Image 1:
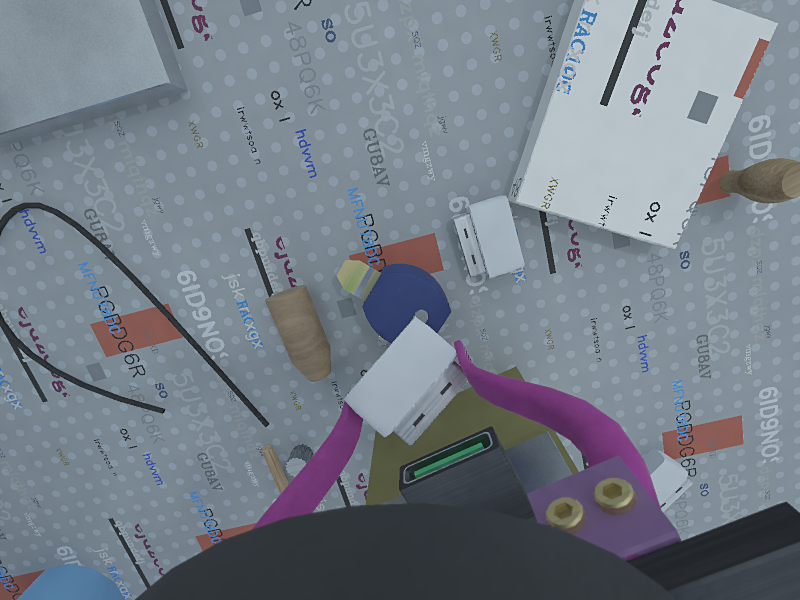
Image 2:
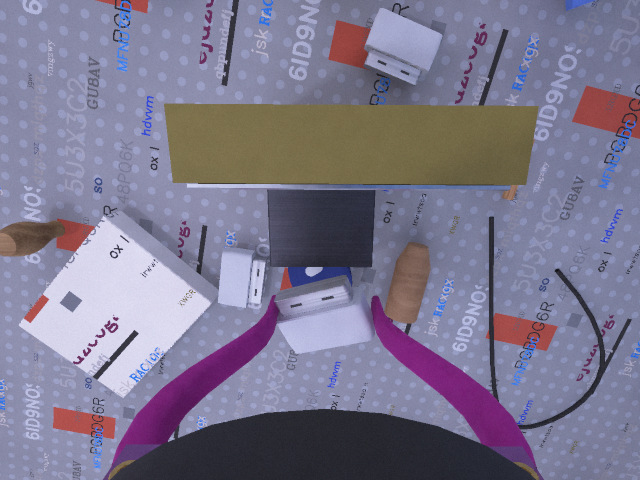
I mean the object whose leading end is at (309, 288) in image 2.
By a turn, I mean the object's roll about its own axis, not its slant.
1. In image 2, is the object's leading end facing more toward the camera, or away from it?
Toward

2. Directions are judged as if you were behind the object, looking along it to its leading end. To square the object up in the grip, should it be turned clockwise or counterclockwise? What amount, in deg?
Clockwise, 9°

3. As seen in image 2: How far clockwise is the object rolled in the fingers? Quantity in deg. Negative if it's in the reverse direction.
9
